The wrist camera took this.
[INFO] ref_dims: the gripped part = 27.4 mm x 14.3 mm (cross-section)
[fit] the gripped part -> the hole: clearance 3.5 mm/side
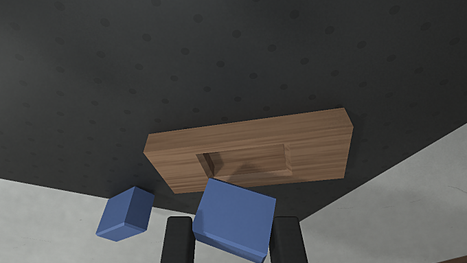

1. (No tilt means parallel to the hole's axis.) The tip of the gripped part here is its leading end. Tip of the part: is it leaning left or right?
Right.
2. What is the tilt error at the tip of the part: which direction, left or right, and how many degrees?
Right, 17°
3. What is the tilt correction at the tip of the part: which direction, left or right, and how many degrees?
Left, 17°
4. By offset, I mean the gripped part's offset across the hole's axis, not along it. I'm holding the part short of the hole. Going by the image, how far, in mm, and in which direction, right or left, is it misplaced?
2.5 mm, left
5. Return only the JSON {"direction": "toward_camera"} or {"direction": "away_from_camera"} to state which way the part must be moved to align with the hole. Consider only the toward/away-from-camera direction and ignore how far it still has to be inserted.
{"direction": "toward_camera"}
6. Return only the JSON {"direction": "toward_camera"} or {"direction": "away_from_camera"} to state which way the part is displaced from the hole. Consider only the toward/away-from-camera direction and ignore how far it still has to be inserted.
{"direction": "away_from_camera"}
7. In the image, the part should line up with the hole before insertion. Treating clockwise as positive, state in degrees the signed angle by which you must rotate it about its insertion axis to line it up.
-12°
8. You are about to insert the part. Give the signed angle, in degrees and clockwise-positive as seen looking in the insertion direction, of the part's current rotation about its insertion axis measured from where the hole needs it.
+12°
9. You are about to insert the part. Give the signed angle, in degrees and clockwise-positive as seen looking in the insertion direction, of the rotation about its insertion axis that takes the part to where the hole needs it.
-12°
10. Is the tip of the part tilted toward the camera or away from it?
toward
